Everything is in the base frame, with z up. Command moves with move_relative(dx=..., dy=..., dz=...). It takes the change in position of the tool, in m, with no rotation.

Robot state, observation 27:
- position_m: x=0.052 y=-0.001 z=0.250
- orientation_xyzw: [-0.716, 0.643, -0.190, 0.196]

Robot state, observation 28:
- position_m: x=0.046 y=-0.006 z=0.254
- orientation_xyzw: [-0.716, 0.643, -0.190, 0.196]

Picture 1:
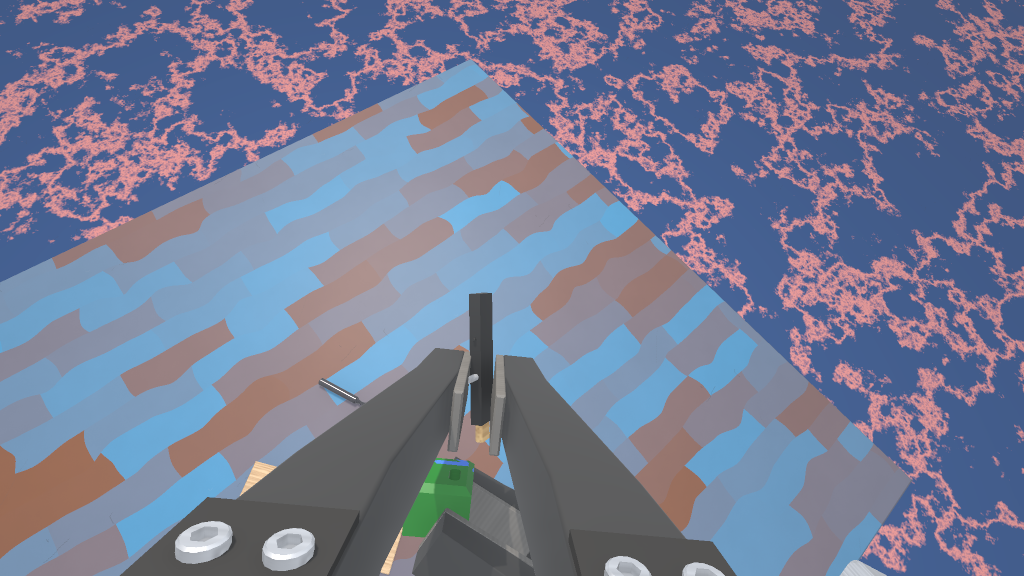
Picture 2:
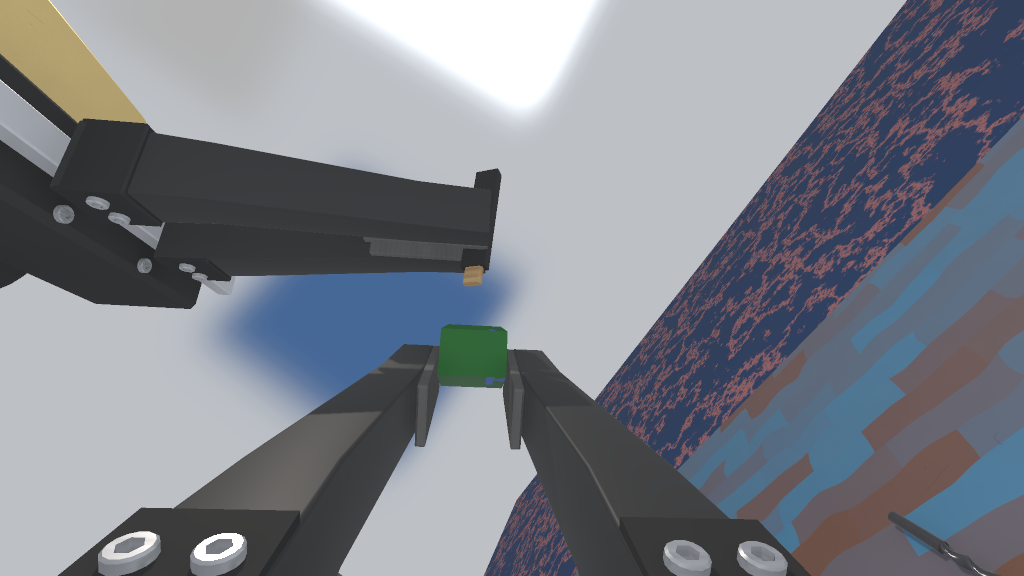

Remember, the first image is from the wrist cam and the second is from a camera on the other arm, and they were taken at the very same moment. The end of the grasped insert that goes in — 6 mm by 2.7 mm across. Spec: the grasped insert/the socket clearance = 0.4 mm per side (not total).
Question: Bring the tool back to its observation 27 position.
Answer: move_relative(dx=0.006, dy=0.005, dz=-0.004)
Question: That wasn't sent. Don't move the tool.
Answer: move_relative(dx=0.000, dy=0.000, dz=0.000)
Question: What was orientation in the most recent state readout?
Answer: [-0.716, 0.643, -0.190, 0.196]
